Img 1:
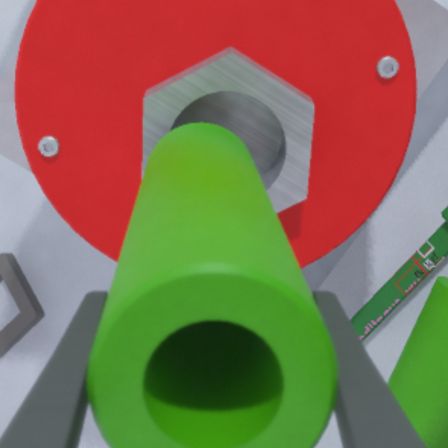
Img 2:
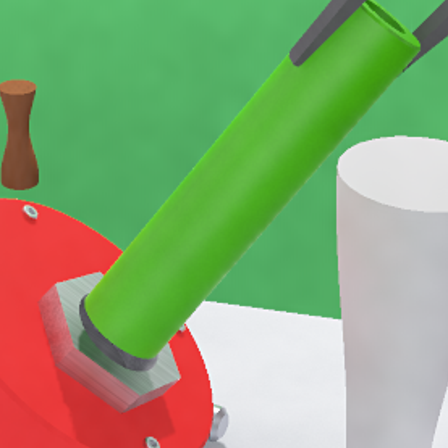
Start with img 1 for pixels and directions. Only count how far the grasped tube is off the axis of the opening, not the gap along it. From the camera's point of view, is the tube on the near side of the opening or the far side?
The far side.

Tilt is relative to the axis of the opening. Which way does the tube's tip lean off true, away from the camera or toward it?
Away

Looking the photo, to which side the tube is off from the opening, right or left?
Left

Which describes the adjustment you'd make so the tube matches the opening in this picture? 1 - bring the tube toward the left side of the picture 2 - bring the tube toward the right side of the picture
2

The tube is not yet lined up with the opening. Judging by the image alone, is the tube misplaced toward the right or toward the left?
Toward the left
